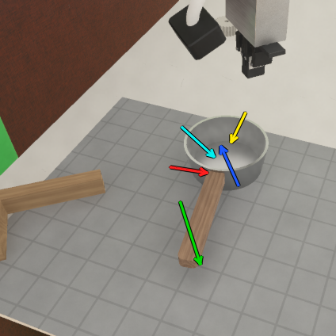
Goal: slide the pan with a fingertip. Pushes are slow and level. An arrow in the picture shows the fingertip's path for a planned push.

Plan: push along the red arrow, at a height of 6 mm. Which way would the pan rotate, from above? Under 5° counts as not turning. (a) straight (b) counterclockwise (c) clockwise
b
